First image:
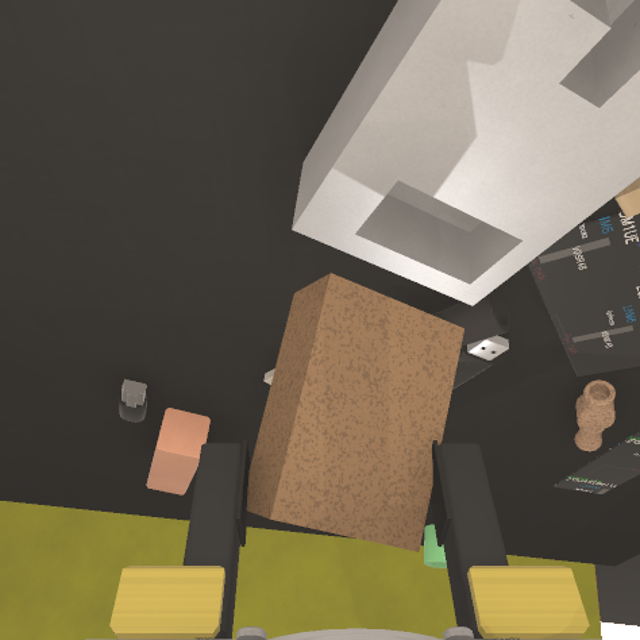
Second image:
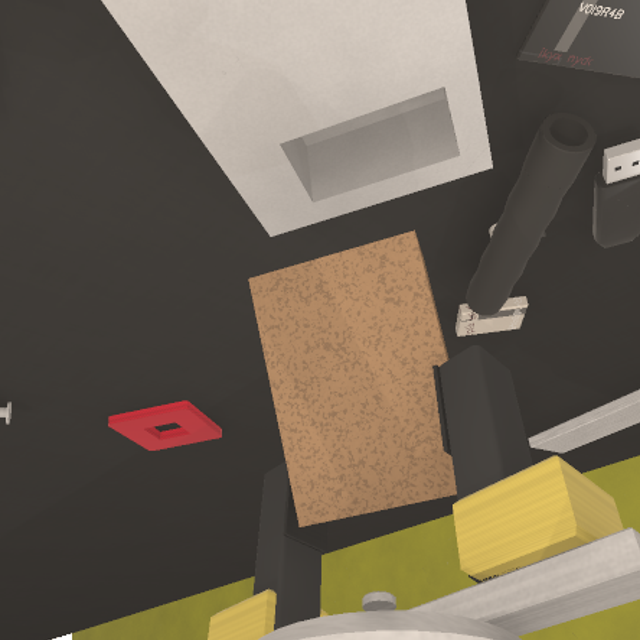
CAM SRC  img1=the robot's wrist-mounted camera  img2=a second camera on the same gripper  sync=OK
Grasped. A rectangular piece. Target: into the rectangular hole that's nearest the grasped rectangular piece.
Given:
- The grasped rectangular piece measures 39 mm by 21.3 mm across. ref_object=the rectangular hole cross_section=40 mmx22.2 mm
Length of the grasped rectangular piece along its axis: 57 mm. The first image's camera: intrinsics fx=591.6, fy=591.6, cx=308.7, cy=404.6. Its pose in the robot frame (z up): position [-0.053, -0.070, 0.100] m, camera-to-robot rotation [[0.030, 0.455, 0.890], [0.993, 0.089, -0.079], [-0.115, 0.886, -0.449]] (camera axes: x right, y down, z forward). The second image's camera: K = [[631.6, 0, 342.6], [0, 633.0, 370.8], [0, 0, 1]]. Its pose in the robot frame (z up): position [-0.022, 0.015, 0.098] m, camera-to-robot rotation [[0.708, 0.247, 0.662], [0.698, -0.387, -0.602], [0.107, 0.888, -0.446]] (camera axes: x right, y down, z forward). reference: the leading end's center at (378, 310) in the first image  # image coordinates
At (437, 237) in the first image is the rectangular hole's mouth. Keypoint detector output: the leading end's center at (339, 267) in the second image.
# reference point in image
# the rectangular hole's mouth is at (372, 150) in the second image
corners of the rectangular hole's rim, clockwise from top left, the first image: (398, 180), (523, 240), (470, 284), (354, 234)
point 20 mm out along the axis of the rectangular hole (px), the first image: (436, 295)
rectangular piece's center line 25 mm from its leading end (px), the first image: (356, 404)
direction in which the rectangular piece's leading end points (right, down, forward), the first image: [0.23, -0.96, 0.15]
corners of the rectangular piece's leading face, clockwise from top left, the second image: (248, 278), (414, 230), (423, 257), (277, 298)
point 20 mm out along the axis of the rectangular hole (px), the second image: (383, 213)
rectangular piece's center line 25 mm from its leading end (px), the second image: (362, 368)
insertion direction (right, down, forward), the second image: [-0.11, -0.89, 0.45]
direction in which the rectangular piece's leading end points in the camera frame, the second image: [-0.22, -0.97, 0.15]
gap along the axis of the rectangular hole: 27 mm
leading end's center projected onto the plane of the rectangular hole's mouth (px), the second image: (328, 182)
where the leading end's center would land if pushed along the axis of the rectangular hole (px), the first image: (384, 231)

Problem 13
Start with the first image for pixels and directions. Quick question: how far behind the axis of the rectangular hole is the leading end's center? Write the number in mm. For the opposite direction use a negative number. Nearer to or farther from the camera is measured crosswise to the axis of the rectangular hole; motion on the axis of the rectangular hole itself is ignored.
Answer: -2

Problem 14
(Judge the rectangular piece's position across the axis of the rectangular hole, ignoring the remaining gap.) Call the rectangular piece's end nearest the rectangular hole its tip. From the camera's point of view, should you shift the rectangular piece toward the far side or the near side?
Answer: The far side

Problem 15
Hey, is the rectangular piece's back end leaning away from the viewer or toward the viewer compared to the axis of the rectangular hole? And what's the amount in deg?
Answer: 17 deg away

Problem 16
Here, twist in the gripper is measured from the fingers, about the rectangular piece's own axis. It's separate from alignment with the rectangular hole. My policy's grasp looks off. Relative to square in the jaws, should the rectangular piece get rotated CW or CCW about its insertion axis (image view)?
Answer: CCW

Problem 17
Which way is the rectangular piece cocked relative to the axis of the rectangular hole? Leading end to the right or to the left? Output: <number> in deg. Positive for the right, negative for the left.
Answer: 9

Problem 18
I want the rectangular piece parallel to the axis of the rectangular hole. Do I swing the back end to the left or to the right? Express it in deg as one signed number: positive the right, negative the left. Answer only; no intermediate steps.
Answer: 9

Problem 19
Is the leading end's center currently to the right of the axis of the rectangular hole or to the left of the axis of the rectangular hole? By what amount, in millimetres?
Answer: 15 mm left

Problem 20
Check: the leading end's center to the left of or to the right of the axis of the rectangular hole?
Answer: left

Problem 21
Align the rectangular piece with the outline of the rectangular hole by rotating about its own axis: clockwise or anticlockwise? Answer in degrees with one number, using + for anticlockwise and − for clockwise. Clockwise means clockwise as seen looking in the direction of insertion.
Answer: 3
